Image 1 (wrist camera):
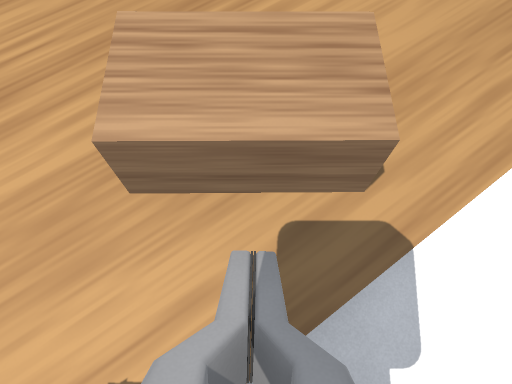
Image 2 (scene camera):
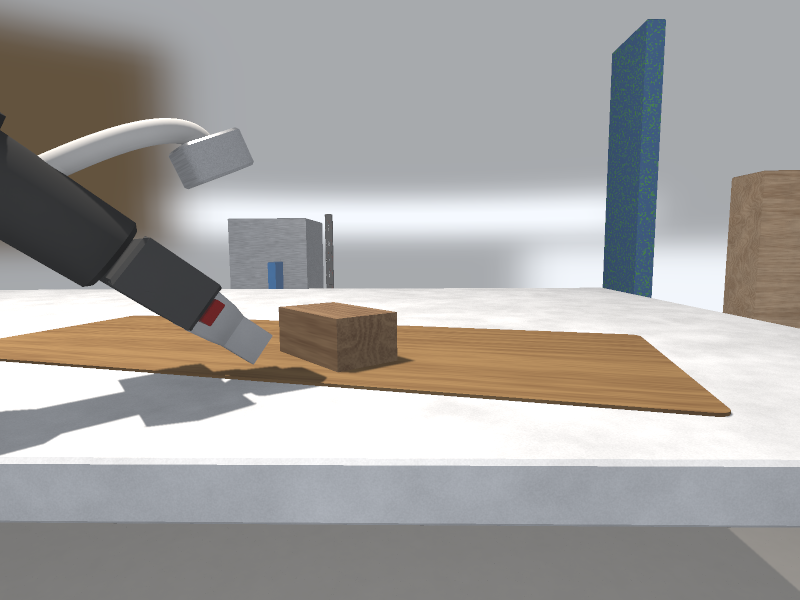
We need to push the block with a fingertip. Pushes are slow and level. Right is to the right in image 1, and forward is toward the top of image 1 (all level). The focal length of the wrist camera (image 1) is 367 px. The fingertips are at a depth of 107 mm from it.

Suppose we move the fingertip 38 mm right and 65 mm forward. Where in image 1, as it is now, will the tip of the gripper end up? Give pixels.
(358, 102)

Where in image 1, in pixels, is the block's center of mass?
(247, 106)

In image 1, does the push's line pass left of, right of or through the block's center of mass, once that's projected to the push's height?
Right of it

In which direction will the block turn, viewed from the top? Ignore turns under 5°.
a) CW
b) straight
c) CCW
c
